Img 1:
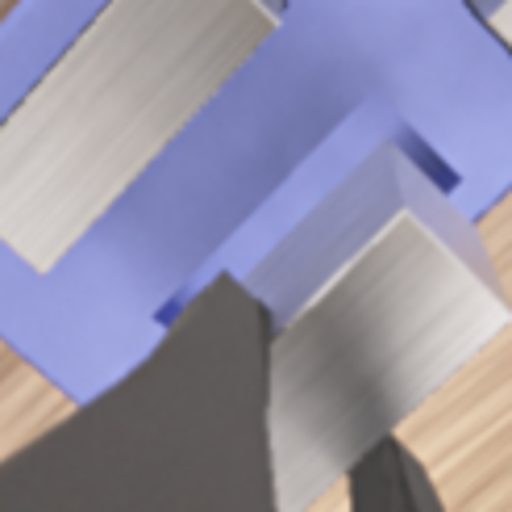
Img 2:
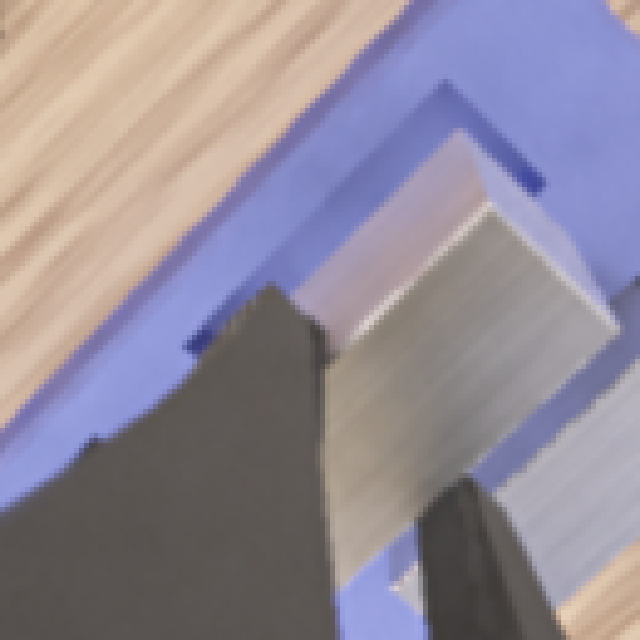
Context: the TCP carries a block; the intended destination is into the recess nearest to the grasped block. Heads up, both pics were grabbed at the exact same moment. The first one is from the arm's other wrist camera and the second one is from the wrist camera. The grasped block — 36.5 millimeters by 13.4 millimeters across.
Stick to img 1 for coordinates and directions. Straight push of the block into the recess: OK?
Yes. It's lined up and straight, so slide it straight in.

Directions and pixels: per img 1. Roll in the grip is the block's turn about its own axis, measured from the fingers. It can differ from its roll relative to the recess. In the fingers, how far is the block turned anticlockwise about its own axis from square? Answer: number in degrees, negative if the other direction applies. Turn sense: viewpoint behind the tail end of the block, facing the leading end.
2
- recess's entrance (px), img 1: (304, 249)
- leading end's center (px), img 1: (305, 305)
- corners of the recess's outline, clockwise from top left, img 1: (374, 89), (463, 179), (239, 396), (151, 316)
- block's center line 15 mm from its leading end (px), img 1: (306, 356)
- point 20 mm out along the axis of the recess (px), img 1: (304, 303)
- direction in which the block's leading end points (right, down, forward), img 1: [0.01, -0.39, 0.92]
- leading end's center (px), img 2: (365, 326)
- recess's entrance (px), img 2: (361, 265)
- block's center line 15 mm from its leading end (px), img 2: (369, 381)
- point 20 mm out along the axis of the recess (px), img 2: (366, 325)
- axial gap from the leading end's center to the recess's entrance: 20 mm
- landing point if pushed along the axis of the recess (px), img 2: (360, 265)
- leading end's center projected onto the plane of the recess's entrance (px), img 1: (305, 249)

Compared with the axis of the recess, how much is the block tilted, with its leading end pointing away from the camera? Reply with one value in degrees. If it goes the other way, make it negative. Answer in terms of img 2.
0

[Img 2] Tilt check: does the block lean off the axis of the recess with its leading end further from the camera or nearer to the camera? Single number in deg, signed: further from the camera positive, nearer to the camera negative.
0
